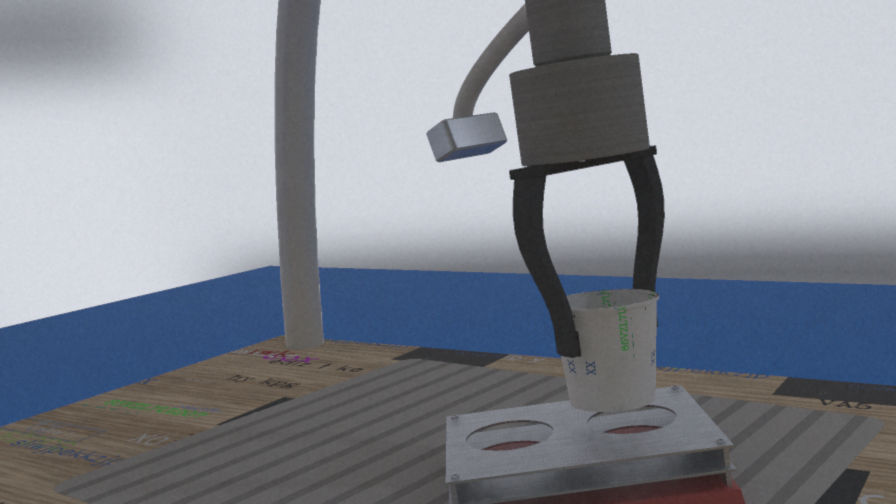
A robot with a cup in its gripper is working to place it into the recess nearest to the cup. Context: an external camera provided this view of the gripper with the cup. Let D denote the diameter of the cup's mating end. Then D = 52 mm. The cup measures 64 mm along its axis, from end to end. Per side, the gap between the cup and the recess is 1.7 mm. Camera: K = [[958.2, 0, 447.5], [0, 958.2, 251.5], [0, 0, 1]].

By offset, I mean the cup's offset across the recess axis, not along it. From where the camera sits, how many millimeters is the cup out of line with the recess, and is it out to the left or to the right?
10.0 mm, to the left

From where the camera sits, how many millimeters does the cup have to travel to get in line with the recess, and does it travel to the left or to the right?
10.0 mm, to the right

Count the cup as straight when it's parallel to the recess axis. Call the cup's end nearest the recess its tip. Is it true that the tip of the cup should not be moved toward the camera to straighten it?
Yes

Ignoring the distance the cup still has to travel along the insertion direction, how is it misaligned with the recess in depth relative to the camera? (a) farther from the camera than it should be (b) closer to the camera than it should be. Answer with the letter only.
b

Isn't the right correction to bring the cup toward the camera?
No
